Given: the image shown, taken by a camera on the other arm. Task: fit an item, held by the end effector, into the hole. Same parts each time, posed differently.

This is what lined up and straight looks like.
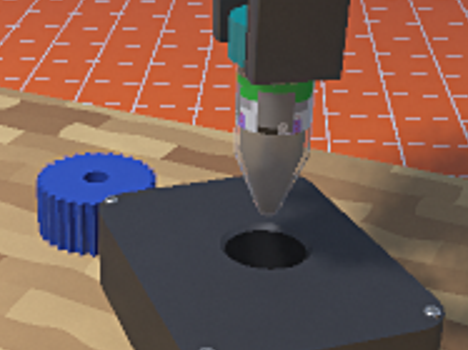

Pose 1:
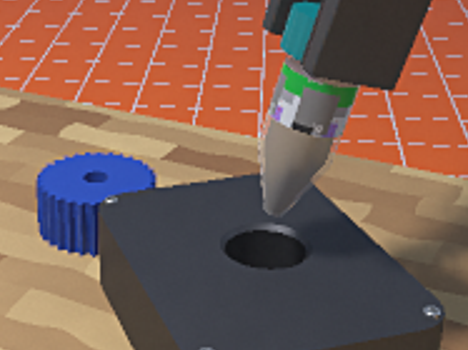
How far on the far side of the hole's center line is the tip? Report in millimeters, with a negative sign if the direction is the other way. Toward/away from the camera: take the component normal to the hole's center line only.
-3

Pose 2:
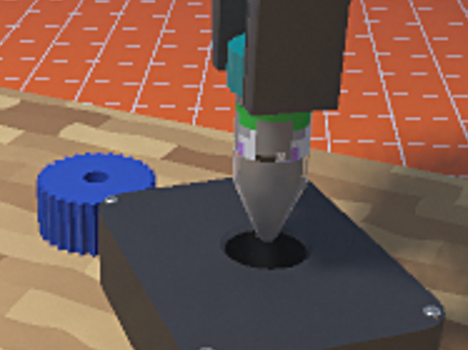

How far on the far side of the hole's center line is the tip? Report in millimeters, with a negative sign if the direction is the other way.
0

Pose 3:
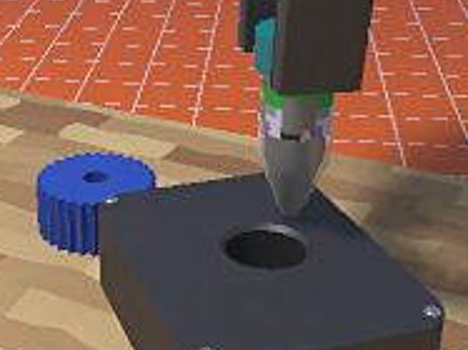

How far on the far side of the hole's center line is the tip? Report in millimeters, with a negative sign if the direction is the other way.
17

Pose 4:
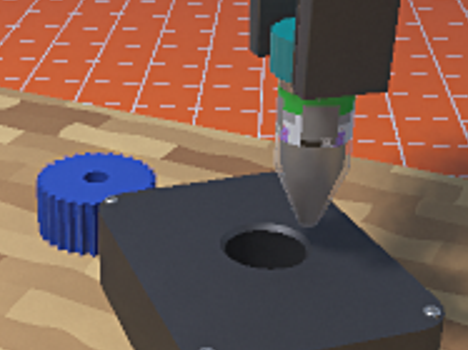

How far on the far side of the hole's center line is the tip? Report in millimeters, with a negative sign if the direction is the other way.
3
